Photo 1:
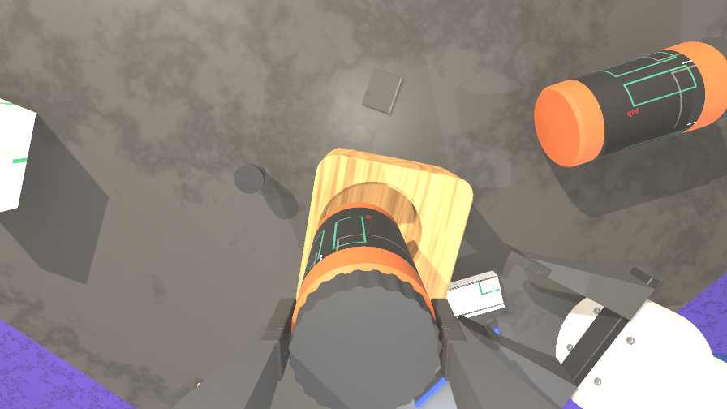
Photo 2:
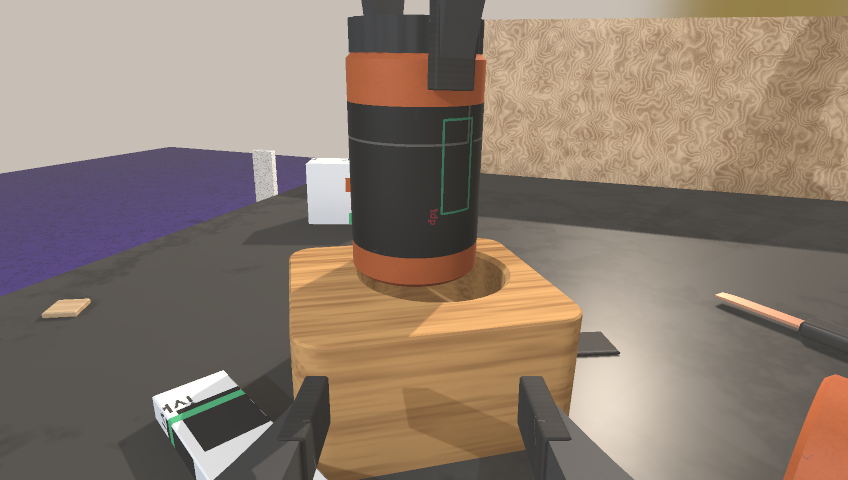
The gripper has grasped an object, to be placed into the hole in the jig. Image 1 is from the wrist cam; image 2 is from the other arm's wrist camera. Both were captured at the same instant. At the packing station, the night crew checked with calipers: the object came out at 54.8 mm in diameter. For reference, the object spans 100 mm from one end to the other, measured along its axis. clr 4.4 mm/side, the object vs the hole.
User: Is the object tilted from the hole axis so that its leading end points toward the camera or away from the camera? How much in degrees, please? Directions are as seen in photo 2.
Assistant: Away, 2°
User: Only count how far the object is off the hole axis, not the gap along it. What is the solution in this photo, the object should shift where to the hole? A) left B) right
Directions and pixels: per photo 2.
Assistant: B
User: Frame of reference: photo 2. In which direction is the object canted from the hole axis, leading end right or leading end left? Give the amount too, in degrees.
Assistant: Right, 1°
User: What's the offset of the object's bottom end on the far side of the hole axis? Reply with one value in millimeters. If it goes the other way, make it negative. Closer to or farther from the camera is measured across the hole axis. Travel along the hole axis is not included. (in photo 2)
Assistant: 5
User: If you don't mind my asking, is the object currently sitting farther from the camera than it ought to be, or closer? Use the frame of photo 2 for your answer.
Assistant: farther
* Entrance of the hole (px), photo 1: (371, 234)
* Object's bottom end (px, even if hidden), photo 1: (358, 243)
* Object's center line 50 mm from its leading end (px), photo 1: (360, 282)
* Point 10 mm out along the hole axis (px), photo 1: (372, 240)
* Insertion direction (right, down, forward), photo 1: [-0.01, -0.24, 0.97]
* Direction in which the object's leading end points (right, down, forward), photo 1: [-0.04, -0.26, 0.96]
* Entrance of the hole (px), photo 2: (433, 269)
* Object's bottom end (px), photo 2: (414, 262)
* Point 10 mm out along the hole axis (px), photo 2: (434, 248)
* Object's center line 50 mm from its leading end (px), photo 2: (415, 151)
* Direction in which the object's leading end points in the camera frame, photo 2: [-0.01, 0.94, 0.35]
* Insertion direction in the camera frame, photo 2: [-0.02, 0.95, 0.31]
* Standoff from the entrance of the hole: 1 mm
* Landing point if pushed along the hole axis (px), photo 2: (414, 264)
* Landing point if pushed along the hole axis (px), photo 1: (358, 243)
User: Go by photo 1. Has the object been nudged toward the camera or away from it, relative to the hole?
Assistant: Away from it
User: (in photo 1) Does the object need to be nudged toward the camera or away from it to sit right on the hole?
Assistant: Toward it
